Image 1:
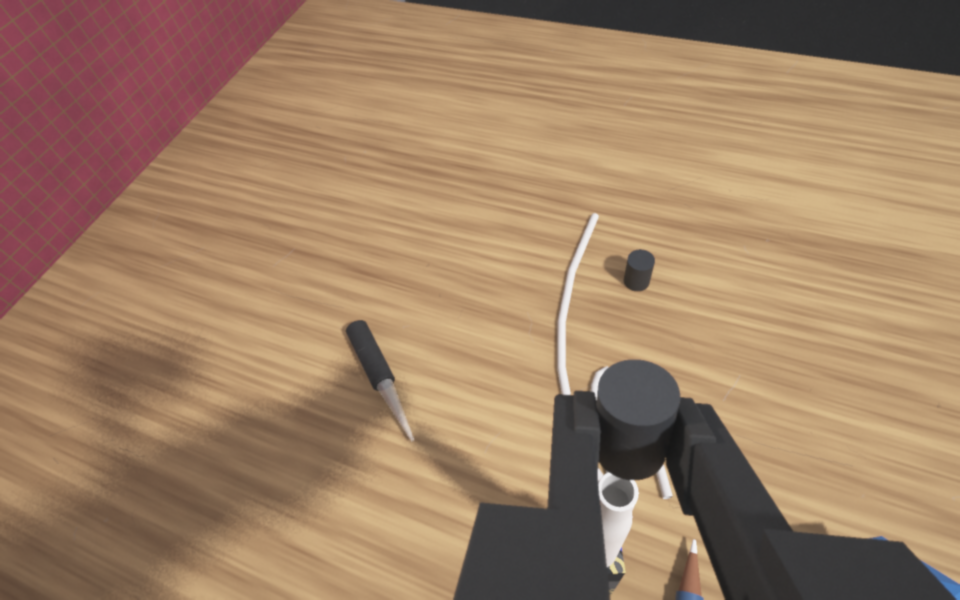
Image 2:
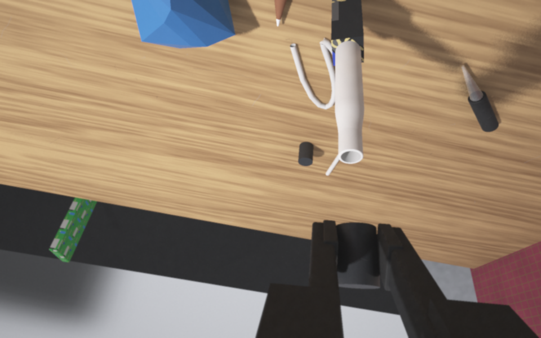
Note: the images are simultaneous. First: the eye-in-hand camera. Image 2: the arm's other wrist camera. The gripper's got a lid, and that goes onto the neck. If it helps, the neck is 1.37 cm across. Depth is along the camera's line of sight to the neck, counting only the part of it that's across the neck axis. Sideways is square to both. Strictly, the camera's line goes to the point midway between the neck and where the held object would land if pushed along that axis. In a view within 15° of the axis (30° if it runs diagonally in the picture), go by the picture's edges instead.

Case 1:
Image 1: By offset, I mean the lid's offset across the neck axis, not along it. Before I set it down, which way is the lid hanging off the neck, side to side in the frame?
Left

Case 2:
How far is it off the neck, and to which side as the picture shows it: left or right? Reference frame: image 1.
1 mm to the left

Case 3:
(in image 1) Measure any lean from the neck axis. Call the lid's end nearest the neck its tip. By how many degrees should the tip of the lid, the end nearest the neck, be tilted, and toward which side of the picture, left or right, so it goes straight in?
5° to the left

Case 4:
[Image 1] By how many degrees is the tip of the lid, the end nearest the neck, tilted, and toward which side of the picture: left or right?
5° to the right

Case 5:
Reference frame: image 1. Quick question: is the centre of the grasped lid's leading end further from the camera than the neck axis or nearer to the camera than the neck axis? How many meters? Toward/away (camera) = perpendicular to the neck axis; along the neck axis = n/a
nearer, 0.001 m

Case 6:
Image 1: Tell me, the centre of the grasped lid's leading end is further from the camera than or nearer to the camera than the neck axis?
nearer

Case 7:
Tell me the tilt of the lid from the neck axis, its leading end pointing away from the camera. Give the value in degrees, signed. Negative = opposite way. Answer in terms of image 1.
-9

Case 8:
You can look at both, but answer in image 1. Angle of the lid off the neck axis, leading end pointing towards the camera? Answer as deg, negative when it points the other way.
9
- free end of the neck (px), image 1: x=617, y=490
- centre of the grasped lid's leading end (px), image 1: x=629, y=448
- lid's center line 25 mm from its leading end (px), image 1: x=637, y=396
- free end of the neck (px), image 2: x=350, y=156
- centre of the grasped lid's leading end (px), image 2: x=355, y=227
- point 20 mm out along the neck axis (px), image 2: x=351, y=187
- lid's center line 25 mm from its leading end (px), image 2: x=357, y=280
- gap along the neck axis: 0.043 m
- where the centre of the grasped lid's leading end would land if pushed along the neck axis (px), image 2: x=352, y=156
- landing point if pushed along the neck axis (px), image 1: x=614, y=492

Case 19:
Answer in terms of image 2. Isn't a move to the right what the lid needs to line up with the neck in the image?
No

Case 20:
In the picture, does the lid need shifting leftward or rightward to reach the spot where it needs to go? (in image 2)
It needs shifting leftward.
